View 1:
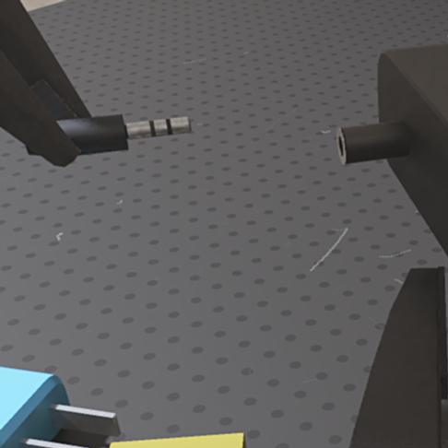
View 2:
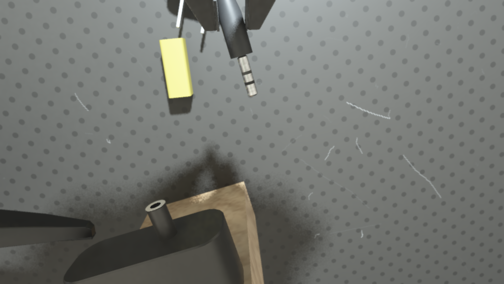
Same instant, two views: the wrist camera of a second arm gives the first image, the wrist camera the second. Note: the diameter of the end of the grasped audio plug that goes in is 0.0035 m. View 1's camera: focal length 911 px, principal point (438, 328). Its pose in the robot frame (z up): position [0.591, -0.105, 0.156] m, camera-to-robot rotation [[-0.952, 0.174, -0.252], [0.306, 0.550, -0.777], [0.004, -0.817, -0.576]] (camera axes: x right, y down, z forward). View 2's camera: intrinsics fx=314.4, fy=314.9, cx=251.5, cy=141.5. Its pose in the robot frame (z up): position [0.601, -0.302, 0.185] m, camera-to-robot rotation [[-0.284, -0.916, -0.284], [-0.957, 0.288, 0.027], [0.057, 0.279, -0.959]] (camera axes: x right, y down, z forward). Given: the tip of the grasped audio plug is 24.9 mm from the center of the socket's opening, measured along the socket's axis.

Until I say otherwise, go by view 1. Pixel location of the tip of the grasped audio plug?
(190, 124)

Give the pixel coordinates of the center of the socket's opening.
(341, 146)

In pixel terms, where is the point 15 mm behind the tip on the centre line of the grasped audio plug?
(120, 132)

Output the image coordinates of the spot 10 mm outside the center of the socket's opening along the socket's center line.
(287, 153)

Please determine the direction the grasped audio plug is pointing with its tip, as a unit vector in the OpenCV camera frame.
[0.95, -0.17, 0.25]

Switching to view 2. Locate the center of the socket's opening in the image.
(155, 205)

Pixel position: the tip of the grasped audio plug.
(253, 95)

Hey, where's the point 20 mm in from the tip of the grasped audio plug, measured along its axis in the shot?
(236, 37)

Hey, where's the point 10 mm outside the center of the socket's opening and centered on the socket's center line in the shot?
(144, 179)

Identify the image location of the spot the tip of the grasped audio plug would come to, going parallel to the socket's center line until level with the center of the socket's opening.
(272, 159)

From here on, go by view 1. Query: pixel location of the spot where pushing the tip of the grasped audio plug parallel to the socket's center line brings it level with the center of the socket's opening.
(301, 111)

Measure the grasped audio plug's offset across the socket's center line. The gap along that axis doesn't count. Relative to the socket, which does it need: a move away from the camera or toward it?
toward

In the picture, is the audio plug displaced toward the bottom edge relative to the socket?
No

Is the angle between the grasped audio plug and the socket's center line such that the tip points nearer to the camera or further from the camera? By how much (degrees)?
0 deg
